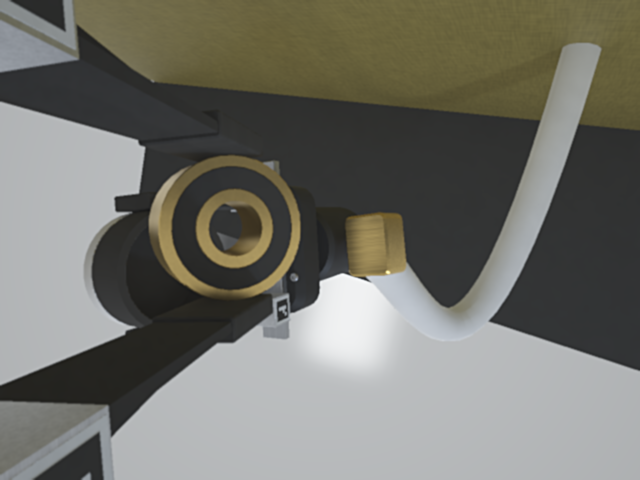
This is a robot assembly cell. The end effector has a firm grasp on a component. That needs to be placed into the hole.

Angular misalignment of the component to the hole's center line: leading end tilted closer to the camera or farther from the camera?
Farther

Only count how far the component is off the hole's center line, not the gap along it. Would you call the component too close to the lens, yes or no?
Yes

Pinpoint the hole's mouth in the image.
(178, 269)

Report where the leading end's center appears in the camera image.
(218, 226)

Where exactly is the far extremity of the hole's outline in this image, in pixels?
(220, 267)

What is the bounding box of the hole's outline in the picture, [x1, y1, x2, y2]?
[126, 216, 220, 323]

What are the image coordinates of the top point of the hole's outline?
(178, 216)

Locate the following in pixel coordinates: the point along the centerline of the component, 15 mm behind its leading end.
(232, 228)

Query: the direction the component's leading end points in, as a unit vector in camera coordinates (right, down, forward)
[-0.51, -0.06, 0.86]

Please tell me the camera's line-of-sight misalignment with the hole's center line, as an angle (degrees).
35 degrees

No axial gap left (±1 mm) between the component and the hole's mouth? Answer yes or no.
No

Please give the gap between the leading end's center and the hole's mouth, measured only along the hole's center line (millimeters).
36.4 mm

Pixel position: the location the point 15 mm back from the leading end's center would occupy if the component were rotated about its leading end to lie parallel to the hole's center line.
(249, 225)

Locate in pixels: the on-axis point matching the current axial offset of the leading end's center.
(239, 272)

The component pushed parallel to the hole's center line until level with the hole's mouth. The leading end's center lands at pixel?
(157, 230)

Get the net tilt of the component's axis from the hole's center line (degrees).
24 degrees
